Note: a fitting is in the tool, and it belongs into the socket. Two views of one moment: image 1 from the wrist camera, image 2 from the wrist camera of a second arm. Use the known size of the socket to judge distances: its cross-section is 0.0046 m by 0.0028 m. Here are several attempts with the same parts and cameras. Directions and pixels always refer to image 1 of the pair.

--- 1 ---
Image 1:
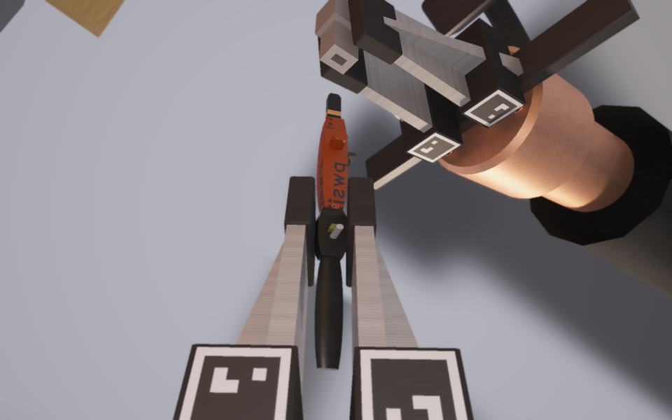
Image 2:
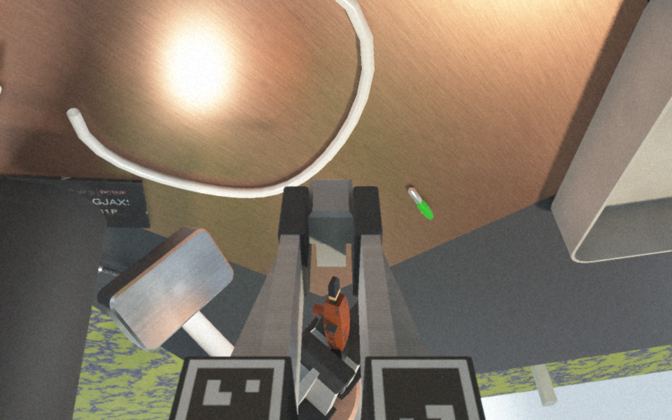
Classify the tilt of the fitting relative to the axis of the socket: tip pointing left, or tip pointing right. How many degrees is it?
Left, 1°
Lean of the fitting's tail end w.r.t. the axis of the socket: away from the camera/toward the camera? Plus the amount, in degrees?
Away, 4°
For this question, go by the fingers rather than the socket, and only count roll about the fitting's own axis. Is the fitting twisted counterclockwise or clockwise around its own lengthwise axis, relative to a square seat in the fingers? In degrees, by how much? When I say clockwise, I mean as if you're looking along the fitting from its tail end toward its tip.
Clockwise, 16°
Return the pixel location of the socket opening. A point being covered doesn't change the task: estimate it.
(338, 59)
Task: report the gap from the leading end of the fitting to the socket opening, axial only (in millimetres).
15.7 mm

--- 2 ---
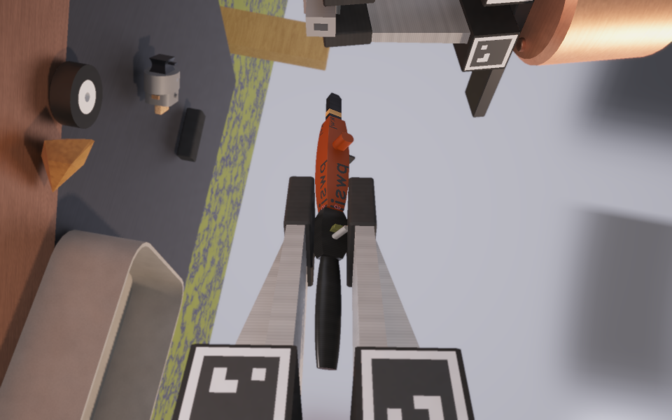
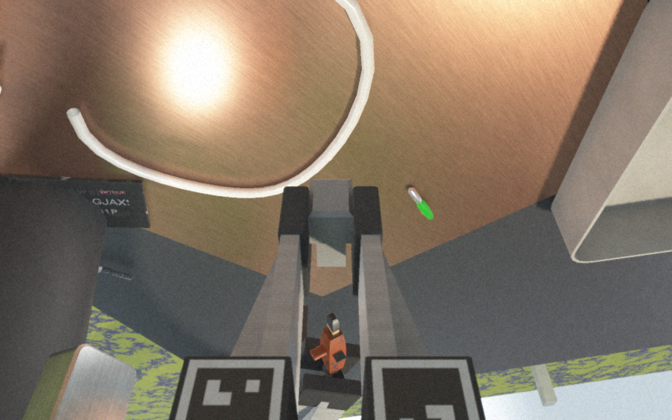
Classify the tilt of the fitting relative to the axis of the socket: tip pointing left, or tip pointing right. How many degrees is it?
0°
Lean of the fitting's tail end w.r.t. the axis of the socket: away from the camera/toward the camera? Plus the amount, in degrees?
0°
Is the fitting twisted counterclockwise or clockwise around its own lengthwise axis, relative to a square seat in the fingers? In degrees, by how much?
Clockwise, 29°
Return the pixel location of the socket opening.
(320, 27)
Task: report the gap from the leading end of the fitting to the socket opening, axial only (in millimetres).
28.2 mm

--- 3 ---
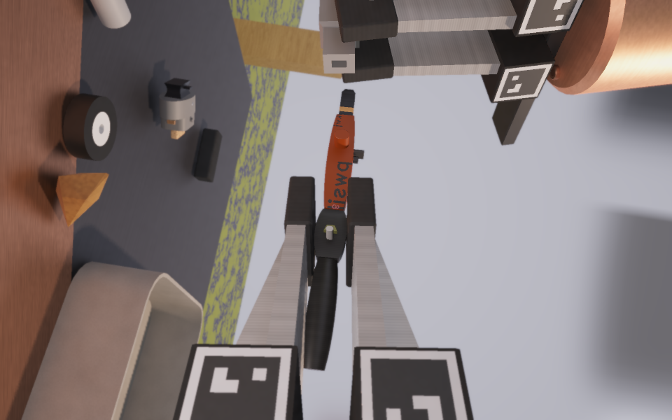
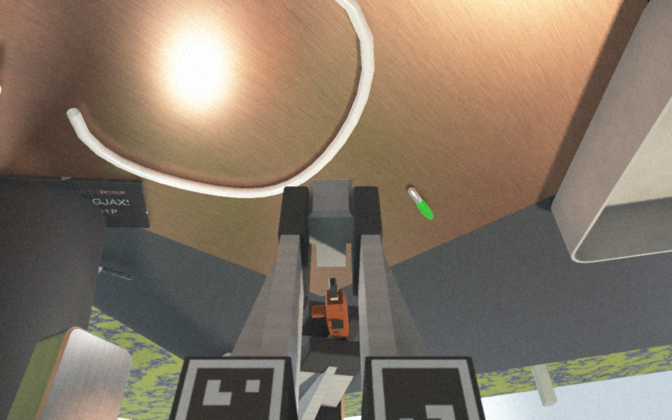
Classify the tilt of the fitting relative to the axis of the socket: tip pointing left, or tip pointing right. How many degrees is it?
Right, 6°
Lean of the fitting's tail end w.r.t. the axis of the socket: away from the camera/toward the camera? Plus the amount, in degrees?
Away, 4°
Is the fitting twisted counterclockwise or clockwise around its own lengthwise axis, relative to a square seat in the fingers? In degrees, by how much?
0°
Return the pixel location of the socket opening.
(339, 64)
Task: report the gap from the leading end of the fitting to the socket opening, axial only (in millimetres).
10.6 mm

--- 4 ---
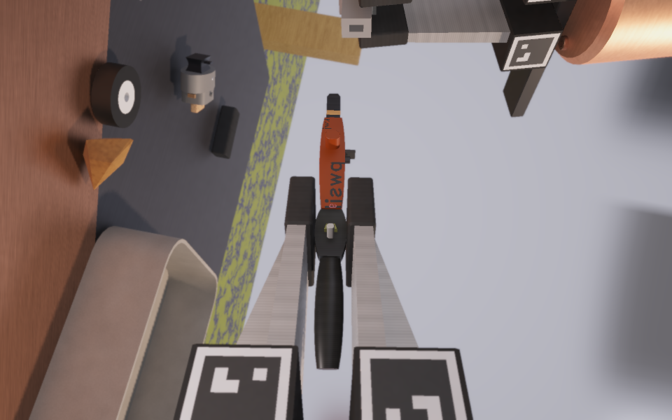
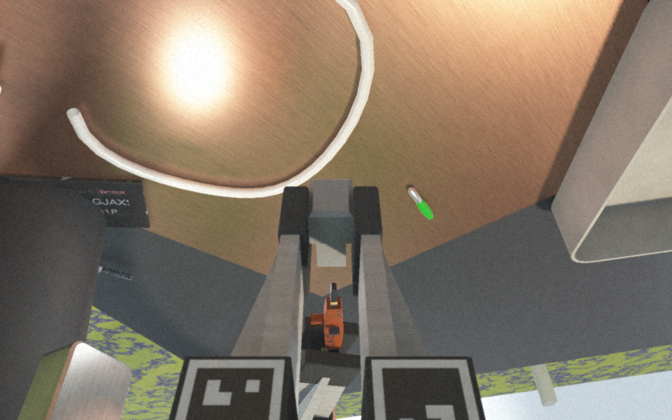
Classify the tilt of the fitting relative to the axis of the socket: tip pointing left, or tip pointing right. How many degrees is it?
Left, 2°
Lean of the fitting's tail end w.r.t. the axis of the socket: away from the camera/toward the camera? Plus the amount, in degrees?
Toward, 1°
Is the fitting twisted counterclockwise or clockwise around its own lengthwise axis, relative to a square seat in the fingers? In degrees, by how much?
0°
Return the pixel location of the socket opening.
(356, 28)
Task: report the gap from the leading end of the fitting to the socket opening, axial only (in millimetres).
27.1 mm

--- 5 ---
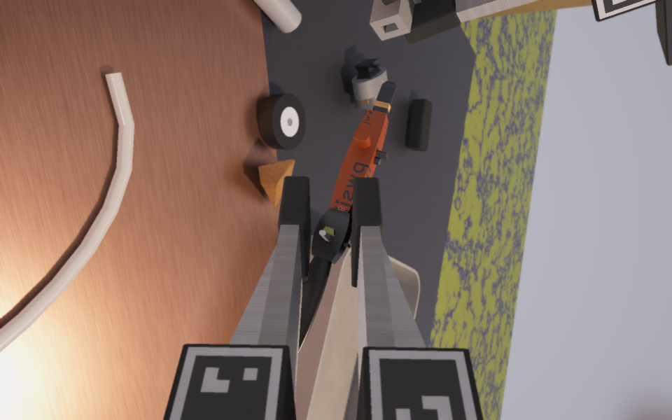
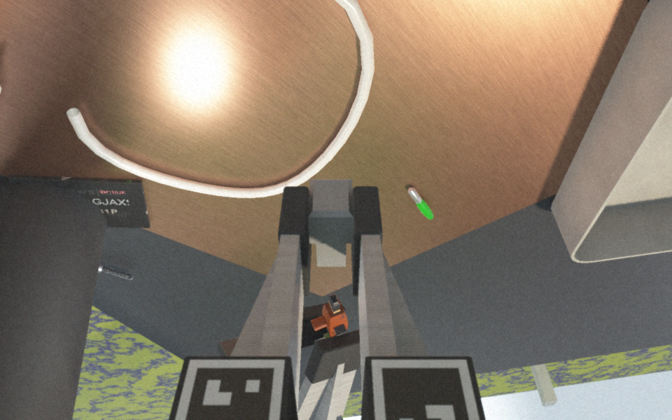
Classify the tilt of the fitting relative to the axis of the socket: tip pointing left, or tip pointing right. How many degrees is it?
Right, 11°
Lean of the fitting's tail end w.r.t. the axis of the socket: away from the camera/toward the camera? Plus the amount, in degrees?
Away, 8°
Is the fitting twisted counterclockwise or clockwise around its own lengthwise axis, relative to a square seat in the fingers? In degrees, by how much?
Counterclockwise, 13°
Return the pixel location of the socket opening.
(389, 27)
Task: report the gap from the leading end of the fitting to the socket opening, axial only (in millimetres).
20.0 mm

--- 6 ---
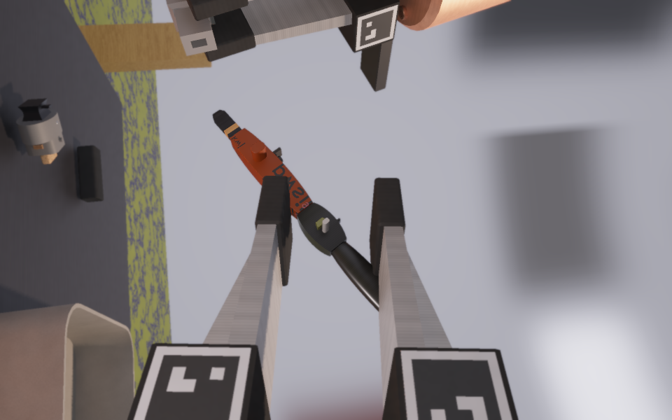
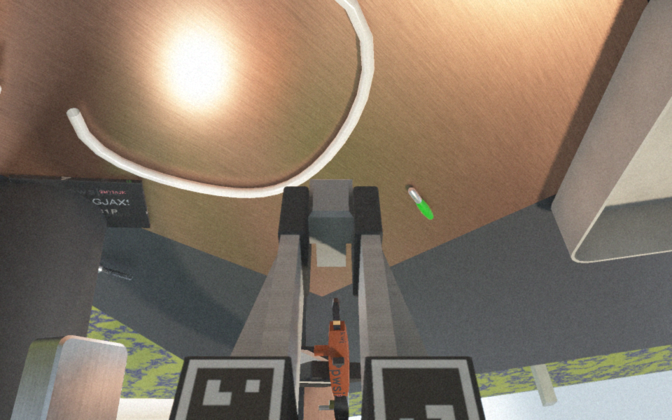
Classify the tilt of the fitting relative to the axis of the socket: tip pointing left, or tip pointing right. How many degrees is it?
Left, 24°
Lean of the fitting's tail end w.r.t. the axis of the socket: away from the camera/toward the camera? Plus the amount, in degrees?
Away, 2°
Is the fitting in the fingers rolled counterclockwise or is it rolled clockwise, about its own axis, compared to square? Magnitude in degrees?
Clockwise, 2°
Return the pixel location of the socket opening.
(199, 43)
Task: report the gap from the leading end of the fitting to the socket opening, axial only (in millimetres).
26.3 mm
